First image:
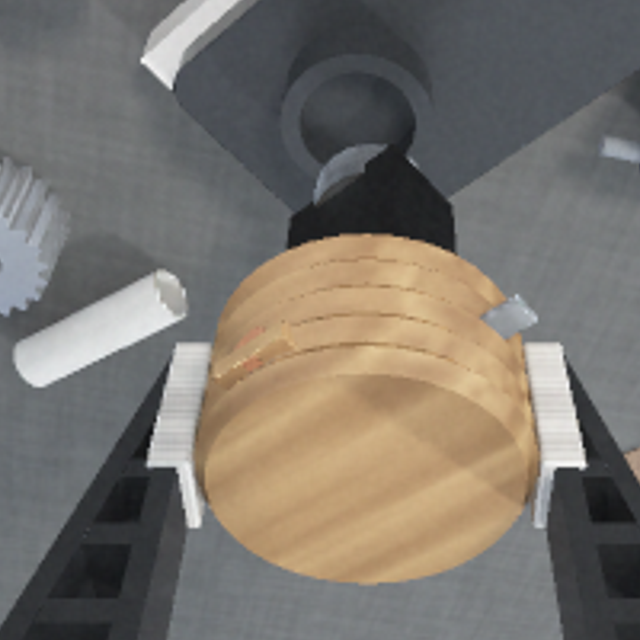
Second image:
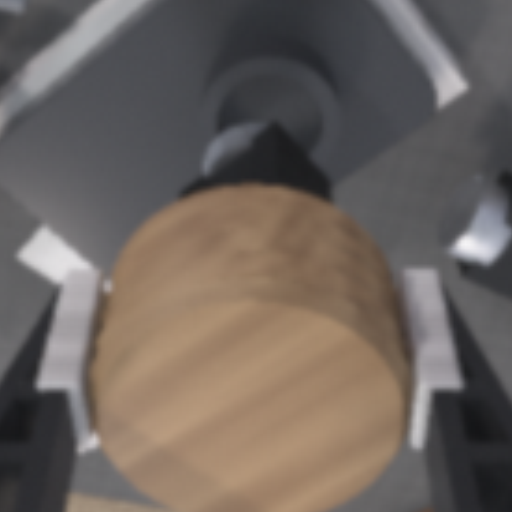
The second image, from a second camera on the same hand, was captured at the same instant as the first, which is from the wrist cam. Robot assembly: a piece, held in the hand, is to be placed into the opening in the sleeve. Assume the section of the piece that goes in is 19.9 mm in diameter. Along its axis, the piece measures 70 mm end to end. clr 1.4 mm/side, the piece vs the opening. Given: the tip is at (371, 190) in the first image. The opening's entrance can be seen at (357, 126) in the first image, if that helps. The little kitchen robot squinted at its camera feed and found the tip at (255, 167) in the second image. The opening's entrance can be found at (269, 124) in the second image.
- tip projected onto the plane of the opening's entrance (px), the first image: (372, 131)
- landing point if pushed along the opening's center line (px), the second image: (256, 119)
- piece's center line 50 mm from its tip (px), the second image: (252, 331)
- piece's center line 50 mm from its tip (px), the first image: (368, 383)
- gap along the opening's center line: 20.7 mm
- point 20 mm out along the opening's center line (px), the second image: (270, 171)
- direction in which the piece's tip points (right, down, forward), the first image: [0.00, -0.67, 0.74]
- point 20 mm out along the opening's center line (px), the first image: (355, 182)
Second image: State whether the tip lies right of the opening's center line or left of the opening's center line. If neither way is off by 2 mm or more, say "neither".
left
